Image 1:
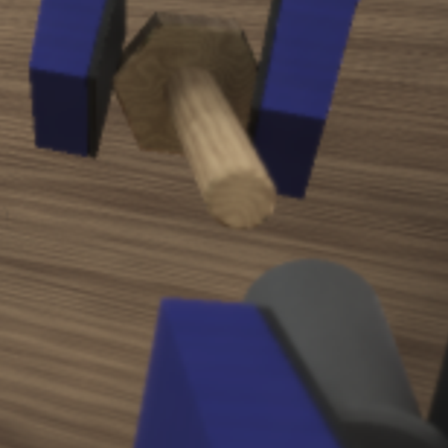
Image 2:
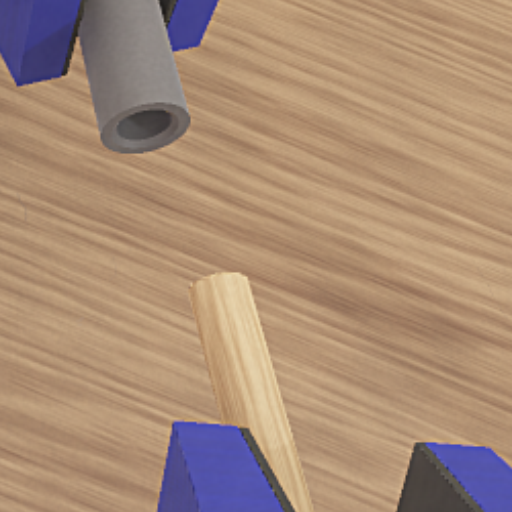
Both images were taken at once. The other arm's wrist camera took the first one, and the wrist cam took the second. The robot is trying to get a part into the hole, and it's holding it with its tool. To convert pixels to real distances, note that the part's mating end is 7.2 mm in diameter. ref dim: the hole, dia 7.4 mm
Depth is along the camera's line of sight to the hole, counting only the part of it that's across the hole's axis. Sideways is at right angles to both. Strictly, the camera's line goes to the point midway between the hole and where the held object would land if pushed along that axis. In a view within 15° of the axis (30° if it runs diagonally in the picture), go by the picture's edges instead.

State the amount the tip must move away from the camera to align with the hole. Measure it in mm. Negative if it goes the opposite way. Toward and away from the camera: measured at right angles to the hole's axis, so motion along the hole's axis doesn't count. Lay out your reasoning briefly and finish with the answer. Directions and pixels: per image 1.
Image 1: tip at (241, 199), hole at (310, 317)
Image 2: tip at (216, 281), hole at (145, 129)
Let g be the gap along the axis, d the offset away from image 1's camera, and s the offset to the right in image 1
s ≈ -3.6 mm
In image 1 it looks 13.2 mm out along the axis: 0.5 g - 0.87 d - 0.02 s = 13.2
In image 2 it looks 20.2 mm out along the axis: 0.85 g + 0.4 d - 0.36 s = 20.2
Solving: g = 23.1 mm, d = -1.8 mm
Answer: 1.8
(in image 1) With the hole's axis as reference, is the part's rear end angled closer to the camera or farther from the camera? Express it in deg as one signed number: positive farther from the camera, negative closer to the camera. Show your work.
Tip at (241, 199)
50 mm back along its center line: (184, 78)
If it were straight, that would be at (208, 48)
The difference has a component of 23.9 px farther from the camera
At about 6.77 px/mm, that's 23.9 / 6.77 = 3.5 mm
Its rear end leans asin(3.5 / 50) = 4° that way, so its tip points closer to the camera
Answer: 4
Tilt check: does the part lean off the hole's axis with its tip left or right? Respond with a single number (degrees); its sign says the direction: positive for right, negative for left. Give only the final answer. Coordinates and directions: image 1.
5
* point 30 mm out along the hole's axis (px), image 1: (273, 183)
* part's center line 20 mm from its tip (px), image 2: (260, 444)
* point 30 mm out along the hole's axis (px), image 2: (195, 335)
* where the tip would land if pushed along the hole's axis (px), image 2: (175, 125)
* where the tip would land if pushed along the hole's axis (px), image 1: (264, 305)
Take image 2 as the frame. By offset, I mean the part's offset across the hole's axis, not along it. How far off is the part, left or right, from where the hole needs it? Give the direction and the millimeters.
3.9 mm right
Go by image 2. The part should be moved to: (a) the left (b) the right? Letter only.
a
